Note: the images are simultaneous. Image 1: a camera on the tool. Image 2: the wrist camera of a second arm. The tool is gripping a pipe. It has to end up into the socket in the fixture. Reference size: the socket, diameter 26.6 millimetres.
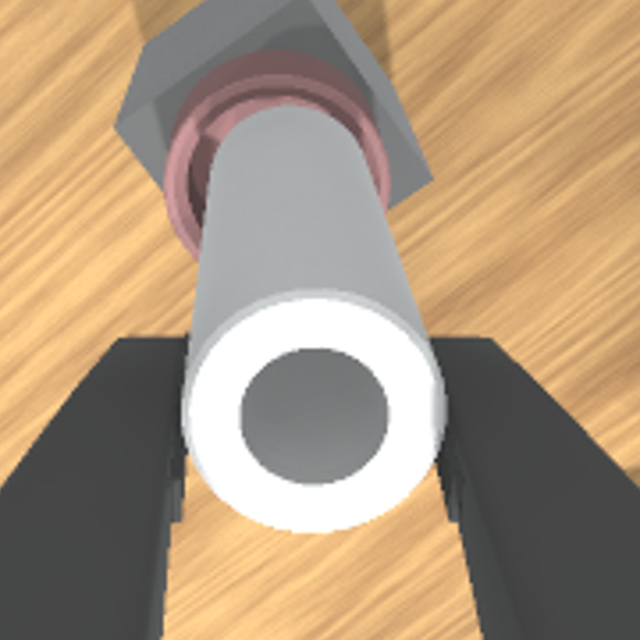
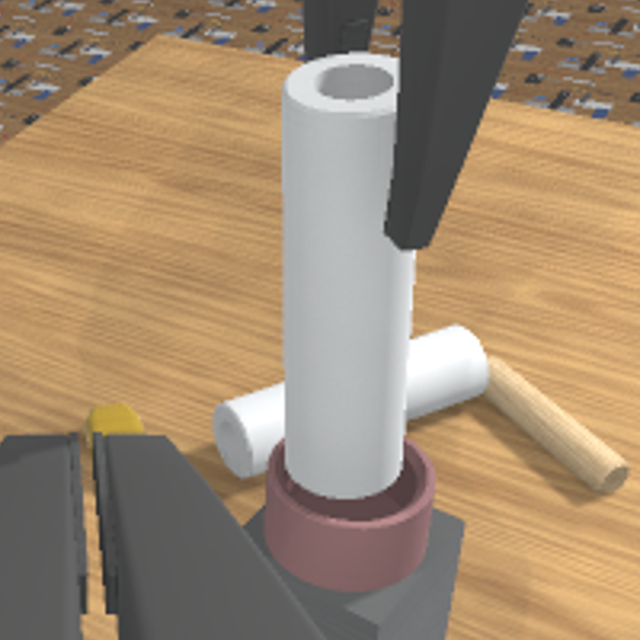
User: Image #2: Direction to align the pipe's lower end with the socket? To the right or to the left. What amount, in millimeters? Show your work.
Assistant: Tip at (343, 459), socket at (350, 470)
Gap along the axis ≈ 1.7 mm
Pushed straight in, it lands at (342, 466)
Its miss has a component of 8.6 px to the left
Scale that way ≈ 5.08 px/mm
Offset = 8.6 / 5.08 = 1.7 mm
Answer: right, 1.7 mm
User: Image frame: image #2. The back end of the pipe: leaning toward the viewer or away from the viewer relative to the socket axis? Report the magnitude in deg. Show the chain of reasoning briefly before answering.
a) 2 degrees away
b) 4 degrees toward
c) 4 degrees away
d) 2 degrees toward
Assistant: If it were straight, the pipe would be seen about 50° from end-on
It's seen about 48° from end-on
Its back end leans 50 - 48 = 2° toward the viewer, so its tip points away from the viewer
Answer: d
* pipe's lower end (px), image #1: (289, 184)
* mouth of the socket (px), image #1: (276, 187)
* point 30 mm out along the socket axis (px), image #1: (281, 258)
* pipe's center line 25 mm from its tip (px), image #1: (294, 232)
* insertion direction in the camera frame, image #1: [0.00, -0.37, 0.93]
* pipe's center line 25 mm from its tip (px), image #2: (345, 361)
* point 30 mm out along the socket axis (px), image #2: (362, 350)
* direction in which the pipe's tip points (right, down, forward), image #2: [0.12, 0.78, 0.61]
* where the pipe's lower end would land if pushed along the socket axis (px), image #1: (288, 180)
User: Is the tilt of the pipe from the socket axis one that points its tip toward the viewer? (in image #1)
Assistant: no
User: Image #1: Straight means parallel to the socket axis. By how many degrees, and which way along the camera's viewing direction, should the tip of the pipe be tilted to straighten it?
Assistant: 3° toward the camera
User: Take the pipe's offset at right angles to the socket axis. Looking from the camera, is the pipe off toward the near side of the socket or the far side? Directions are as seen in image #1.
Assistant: Near side
